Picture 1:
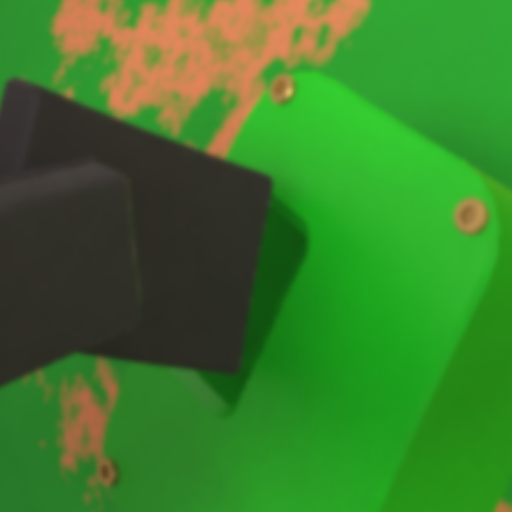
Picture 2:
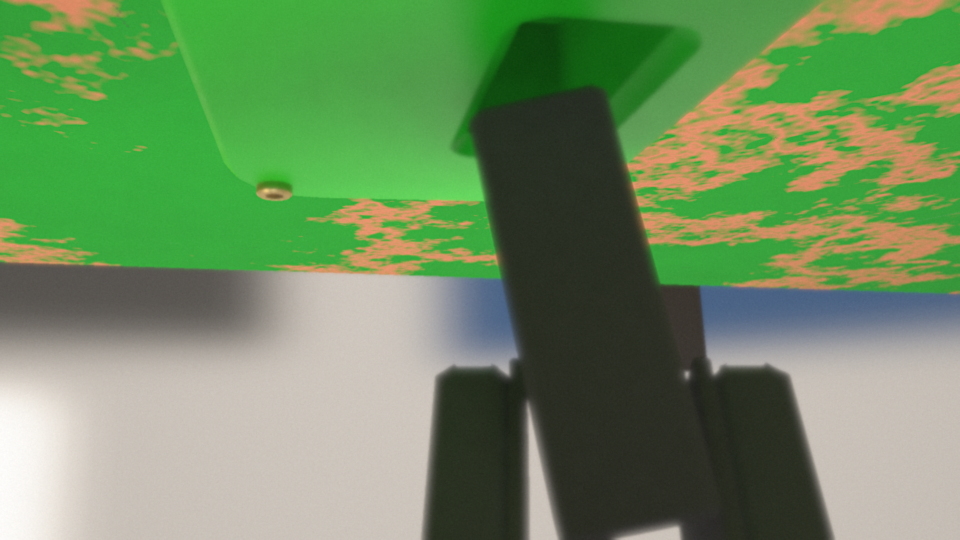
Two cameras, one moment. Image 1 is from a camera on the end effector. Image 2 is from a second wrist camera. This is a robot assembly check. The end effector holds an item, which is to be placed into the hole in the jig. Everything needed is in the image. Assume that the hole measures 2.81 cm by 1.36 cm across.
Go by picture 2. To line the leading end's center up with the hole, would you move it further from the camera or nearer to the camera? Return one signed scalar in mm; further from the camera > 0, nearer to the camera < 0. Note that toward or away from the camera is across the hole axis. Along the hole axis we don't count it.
-4
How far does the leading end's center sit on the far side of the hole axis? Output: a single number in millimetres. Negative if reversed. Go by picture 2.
+4
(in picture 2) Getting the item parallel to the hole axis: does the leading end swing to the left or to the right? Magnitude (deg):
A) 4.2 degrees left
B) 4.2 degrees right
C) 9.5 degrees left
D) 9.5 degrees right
D
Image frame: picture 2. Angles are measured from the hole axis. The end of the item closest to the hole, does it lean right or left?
It leans left.
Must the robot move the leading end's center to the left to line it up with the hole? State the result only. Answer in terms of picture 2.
no
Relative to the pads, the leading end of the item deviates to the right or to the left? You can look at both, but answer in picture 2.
left
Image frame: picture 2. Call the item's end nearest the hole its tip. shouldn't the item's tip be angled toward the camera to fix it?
yes
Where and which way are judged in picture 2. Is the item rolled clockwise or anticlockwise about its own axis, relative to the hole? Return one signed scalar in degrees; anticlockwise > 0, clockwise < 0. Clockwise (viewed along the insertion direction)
+16.1
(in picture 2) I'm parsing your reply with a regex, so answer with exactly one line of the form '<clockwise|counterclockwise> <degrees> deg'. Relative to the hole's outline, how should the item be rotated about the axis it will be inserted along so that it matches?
clockwise 16.1 deg
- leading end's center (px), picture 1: (232, 267)
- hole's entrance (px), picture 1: (233, 298)
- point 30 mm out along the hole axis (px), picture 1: (70, 247)
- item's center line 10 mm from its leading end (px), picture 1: (174, 253)
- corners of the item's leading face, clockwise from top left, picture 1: (231, 168), (274, 181), (240, 371), (197, 347)
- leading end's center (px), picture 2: (536, 157)
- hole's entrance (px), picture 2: (557, 104)
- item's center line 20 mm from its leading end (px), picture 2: (580, 340)
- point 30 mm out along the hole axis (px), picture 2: (576, 408)
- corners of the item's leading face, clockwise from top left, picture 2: (474, 110), (597, 83), (581, 190), (492, 210)
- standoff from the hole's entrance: 4 mm
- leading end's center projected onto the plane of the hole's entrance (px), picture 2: (534, 123)
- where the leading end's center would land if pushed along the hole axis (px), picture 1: (250, 273)
